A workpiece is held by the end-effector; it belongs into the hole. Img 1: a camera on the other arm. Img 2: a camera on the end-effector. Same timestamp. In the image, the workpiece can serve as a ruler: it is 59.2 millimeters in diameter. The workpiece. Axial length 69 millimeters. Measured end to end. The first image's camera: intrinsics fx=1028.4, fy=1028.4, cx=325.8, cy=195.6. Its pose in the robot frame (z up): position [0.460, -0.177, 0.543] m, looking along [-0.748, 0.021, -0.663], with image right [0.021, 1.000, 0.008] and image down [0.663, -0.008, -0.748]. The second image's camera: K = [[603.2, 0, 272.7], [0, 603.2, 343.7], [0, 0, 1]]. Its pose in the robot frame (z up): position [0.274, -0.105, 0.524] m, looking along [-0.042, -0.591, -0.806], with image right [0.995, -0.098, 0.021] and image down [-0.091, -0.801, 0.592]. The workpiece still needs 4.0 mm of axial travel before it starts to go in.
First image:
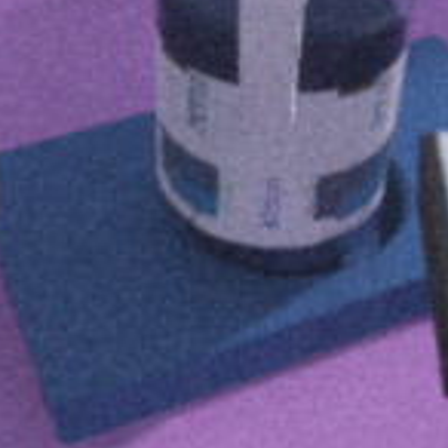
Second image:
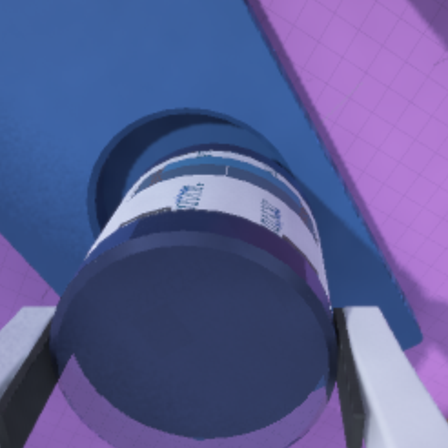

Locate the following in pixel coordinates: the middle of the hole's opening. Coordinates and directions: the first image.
(295, 193)
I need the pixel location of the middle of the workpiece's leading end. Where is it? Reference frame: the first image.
(270, 199)
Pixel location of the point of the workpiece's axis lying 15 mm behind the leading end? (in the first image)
(273, 155)
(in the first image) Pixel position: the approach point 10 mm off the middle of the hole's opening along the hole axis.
(294, 166)
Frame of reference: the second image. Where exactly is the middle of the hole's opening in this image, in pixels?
(195, 218)
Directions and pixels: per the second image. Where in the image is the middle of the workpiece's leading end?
(219, 242)
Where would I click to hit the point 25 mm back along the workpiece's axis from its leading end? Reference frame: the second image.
(212, 277)
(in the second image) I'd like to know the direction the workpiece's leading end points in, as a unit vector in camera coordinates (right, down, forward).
[0.00, -0.53, 0.85]
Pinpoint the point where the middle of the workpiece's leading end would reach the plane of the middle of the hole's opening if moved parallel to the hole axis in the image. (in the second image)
(220, 236)
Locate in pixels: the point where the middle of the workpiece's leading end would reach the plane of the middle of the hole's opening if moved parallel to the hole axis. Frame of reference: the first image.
(270, 210)
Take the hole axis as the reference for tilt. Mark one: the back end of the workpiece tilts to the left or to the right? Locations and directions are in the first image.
right
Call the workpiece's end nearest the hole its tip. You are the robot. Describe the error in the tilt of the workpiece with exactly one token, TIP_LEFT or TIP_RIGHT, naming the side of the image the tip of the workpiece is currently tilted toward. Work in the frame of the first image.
TIP_LEFT
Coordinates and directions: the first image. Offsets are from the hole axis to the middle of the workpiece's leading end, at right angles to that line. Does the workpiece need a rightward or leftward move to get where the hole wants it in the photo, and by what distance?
Rightward, 6.8 mm
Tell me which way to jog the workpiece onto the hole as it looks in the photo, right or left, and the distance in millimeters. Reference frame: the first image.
Right, 6.8 millimeters
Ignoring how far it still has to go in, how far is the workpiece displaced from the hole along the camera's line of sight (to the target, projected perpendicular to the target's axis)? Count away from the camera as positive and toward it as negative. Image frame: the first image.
-6.4 mm
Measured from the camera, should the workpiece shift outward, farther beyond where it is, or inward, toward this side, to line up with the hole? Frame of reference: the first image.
Outward
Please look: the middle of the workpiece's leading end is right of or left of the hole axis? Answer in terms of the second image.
Right
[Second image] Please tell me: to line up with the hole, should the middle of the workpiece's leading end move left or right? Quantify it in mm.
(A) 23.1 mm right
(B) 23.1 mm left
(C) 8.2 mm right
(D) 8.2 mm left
D
